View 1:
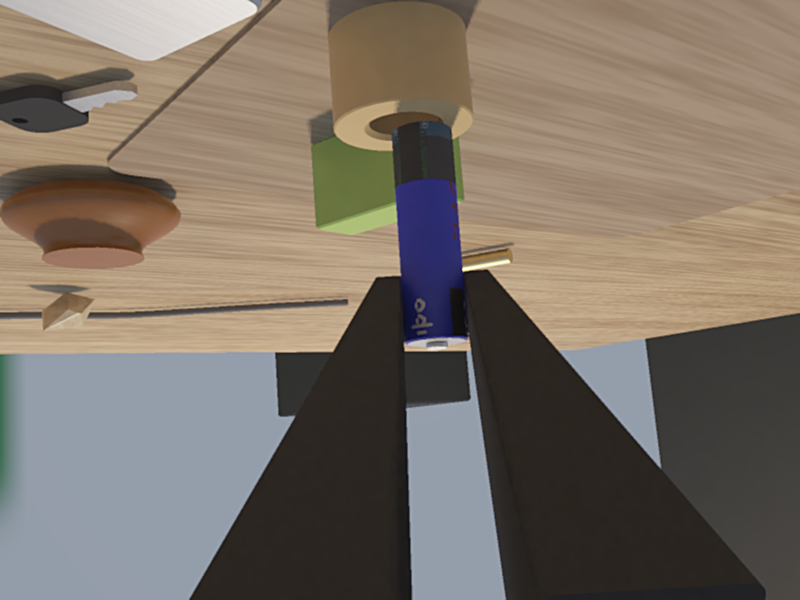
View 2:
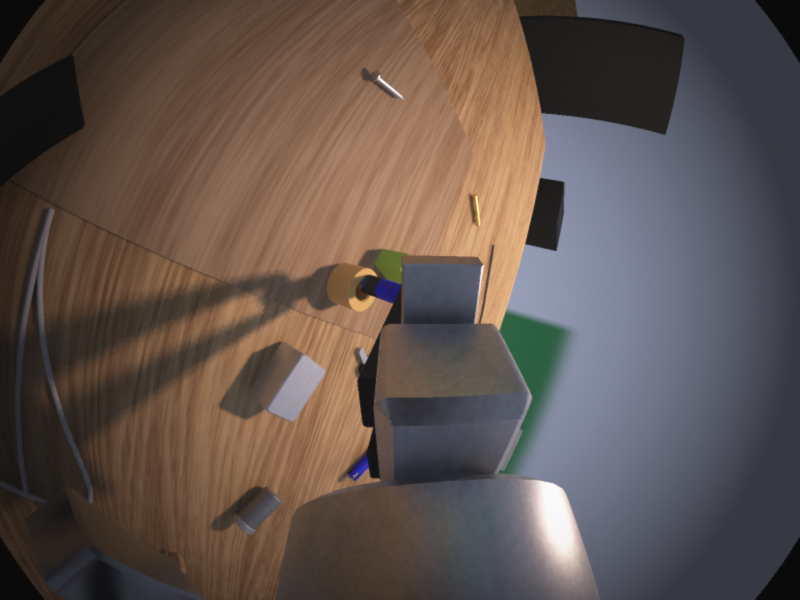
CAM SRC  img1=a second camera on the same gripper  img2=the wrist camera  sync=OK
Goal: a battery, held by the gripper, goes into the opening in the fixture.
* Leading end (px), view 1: (421, 132)
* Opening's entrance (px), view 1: (403, 127)
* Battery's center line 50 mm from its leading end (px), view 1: (436, 342)
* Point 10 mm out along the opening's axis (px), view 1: (407, 168)
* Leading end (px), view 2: (367, 283)
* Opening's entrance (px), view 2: (364, 290)
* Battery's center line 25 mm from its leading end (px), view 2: (394, 293)
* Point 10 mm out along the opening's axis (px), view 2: (374, 293)
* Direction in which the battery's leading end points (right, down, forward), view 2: [-0.80, -0.28, 0.54]
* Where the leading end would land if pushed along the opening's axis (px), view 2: (366, 283)
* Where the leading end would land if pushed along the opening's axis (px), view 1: (421, 130)
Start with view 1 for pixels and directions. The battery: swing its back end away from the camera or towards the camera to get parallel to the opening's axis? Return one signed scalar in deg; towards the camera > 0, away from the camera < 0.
-2
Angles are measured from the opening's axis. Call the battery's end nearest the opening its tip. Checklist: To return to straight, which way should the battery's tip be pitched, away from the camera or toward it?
The tip should be pitched 2° toward the camera.
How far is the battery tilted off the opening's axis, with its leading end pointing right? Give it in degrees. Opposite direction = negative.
1
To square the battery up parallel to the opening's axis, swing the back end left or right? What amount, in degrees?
Right, 1°
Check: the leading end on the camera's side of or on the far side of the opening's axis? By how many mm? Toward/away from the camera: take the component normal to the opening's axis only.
Far side, 3 mm
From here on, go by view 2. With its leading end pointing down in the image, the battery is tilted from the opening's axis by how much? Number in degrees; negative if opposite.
-1
